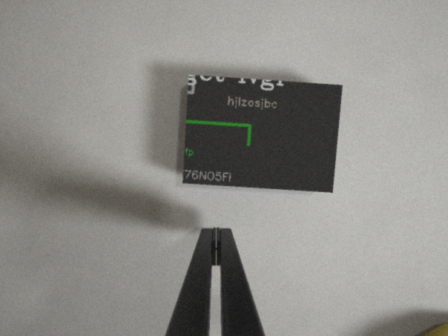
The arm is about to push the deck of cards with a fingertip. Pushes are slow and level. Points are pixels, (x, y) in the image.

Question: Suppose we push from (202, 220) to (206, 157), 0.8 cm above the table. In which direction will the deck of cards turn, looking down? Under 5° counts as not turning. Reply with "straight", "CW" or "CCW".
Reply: CW
